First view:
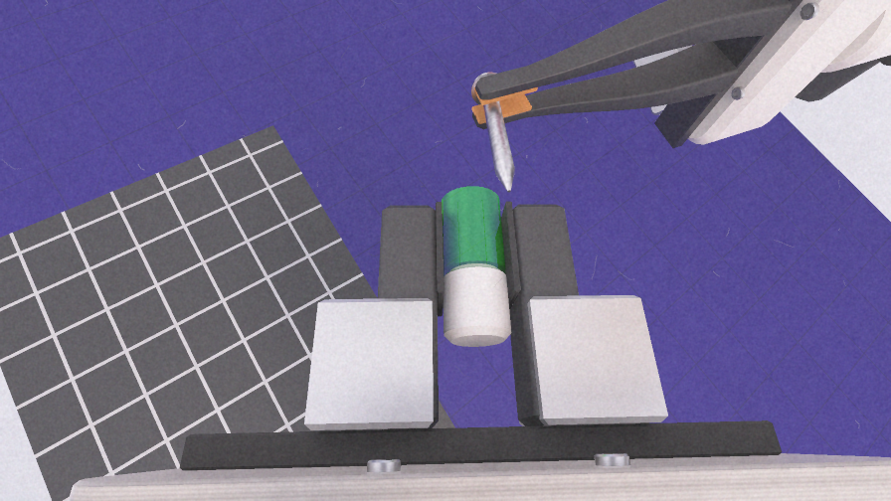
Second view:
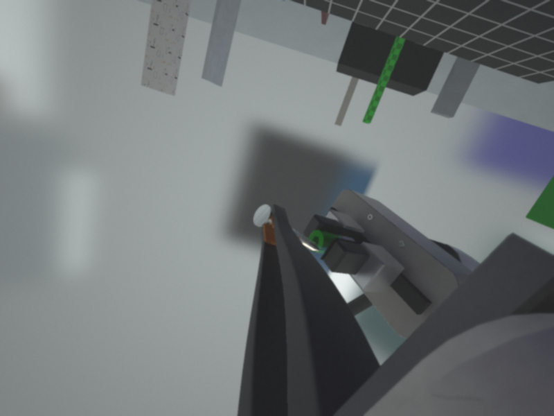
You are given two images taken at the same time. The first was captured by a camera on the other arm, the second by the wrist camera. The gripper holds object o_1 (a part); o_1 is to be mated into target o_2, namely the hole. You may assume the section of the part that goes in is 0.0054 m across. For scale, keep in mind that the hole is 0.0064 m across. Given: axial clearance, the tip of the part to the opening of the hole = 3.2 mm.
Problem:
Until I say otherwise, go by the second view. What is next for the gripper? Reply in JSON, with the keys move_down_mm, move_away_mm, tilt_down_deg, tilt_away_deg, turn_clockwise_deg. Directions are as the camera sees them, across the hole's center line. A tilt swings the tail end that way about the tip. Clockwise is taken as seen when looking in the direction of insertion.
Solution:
{"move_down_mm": -5.5, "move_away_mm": 8.5, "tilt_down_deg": 14, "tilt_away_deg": 9, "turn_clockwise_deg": 0}
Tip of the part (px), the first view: (509, 191)
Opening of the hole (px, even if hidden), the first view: (470, 202)
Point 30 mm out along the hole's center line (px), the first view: (465, 111)
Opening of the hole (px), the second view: (315, 240)
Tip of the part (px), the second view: (319, 250)
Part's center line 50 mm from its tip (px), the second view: (265, 217)
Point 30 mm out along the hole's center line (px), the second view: (279, 233)
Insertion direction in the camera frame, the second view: [0.81, 0.22, 0.54]
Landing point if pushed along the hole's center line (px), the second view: (323, 251)
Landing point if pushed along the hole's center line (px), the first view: (510, 202)
